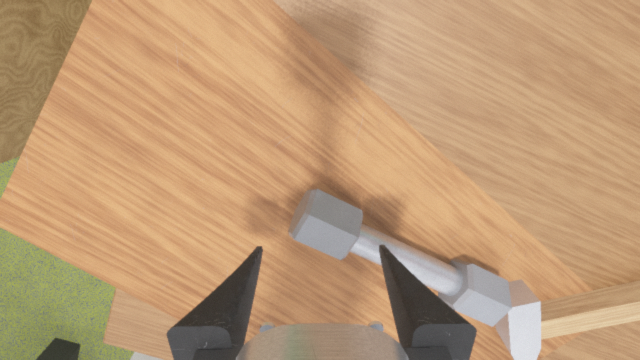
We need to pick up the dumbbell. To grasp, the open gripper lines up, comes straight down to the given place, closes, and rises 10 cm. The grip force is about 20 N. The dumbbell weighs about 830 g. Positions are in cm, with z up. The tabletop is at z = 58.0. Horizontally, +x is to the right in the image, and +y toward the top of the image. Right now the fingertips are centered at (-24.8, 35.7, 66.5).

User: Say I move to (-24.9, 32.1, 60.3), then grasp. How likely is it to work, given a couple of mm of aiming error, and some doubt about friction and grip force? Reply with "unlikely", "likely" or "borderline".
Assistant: unlikely

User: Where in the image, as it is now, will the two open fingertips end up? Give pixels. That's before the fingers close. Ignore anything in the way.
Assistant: (277, 238) and (358, 237)

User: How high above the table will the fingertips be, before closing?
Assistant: 2.3 cm
